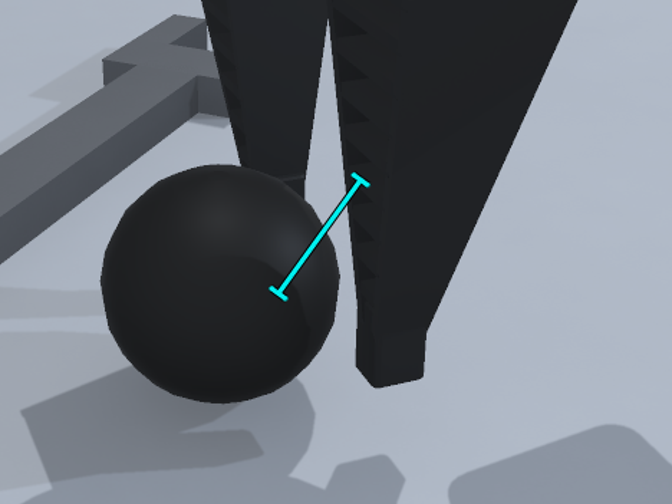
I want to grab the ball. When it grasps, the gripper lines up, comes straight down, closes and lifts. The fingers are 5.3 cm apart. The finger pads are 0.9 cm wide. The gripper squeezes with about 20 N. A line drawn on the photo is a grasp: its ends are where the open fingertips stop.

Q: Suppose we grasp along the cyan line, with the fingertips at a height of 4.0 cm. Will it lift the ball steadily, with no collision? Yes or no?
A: No
